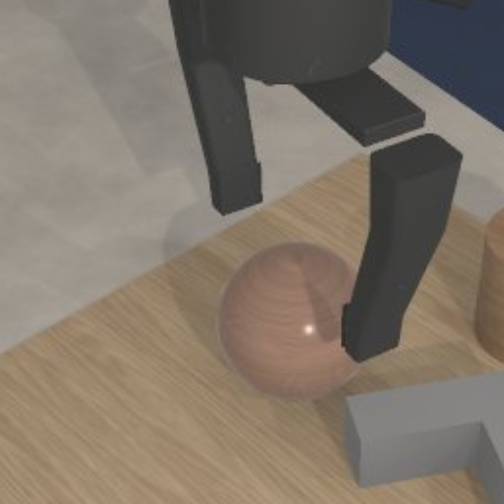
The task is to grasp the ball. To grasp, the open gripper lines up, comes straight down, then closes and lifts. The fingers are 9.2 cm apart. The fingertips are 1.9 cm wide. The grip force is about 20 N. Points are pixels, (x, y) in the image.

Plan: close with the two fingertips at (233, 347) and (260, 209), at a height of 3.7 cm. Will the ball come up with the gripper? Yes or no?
No
